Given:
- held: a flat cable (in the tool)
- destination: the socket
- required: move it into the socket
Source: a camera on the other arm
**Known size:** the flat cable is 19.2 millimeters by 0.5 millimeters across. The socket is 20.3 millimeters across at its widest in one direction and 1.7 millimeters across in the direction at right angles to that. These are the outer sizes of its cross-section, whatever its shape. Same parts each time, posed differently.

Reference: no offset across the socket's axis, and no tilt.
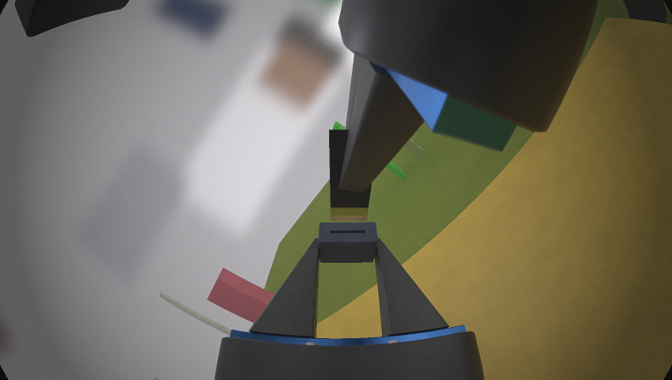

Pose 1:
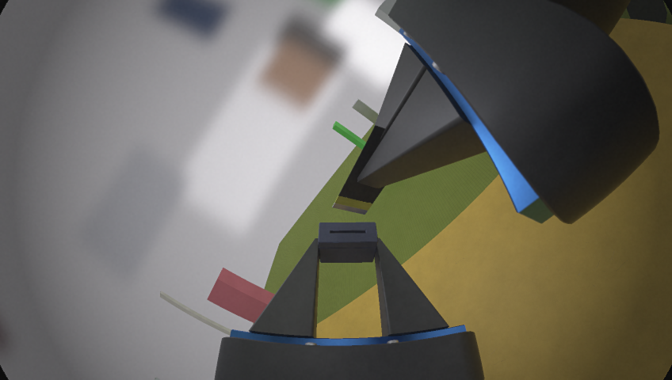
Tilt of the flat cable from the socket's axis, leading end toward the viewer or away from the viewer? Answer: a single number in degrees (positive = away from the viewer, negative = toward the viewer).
3
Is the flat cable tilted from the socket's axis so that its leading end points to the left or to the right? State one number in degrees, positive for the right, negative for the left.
-19
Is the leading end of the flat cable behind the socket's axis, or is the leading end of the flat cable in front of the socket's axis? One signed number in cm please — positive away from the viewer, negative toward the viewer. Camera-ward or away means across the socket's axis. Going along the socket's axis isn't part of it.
0.60
